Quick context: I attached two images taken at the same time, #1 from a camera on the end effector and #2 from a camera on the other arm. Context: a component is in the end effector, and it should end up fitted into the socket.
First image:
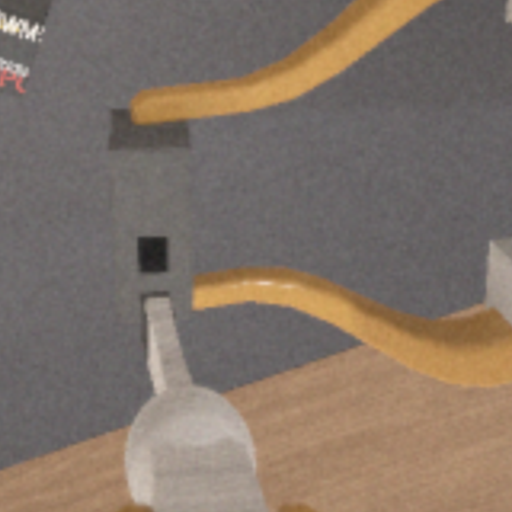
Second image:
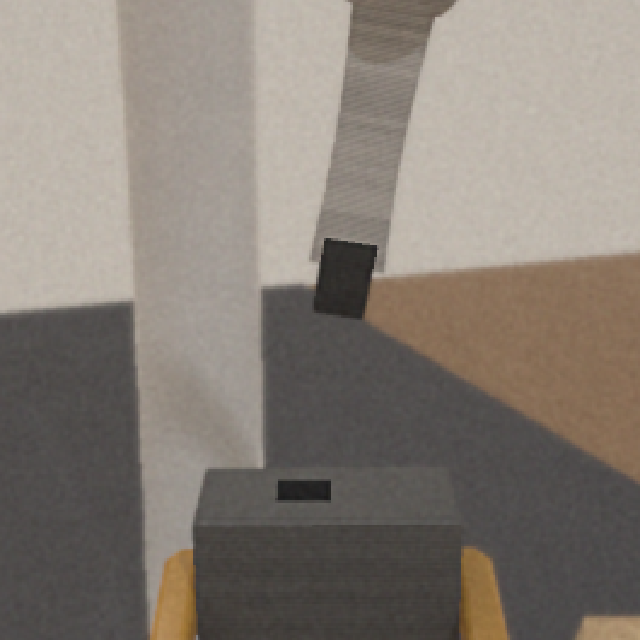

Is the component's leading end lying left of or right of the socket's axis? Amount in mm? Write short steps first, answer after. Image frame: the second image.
Leading end at (337, 309), socket at (303, 490)
Gap along the axis ≈ 22.1 mm
Pushed straight in, it lands at (339, 489)
Its miss has a component of 35.7 px right
Scale that way ≈ 8.66 px/mm
Offset = 35.7 / 8.66 = 4.1 mm
=> right, 4.1 mm
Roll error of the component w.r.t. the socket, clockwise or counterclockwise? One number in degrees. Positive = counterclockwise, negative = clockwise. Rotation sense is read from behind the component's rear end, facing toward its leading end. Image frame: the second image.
-1
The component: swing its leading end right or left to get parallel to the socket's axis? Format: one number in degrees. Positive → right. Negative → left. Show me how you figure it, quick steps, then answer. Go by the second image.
Leading end at (337, 309)
30 mm back along its center line: (387, 37)
If it were straight, that would be at (335, 31)
The difference has a component of 50.7 px right
At about 9.96 px/mm, that's 50.7 / 9.96 = 5.1 mm
Its rear end leans asin(5.1 / 30) = 10° that way, so its leading end points left
=> +10
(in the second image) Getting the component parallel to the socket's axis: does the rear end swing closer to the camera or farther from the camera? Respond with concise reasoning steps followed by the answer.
If it were straight, the component would be seen about 70° from end-on
It's seen about 66° from end-on
Its rear end leans 70 - 66 = 4° closer to the camera, so its leading end points farther from the camera
=> farther
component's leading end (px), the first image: (153, 311)
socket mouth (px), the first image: (152, 255)
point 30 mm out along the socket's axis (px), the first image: (156, 373)
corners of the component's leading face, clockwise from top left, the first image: (138, 291), (168, 290), (169, 330), (139, 332)
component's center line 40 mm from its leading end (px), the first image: (191, 466)
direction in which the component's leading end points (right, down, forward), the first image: [-0.10, -0.19, 0.98]
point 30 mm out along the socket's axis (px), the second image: (299, 240)
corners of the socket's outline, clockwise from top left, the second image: (277, 480), (330, 480), (330, 501), (275, 501)
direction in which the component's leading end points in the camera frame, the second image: [-0.15, 0.94, 0.31]
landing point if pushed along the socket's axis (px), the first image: (151, 230)
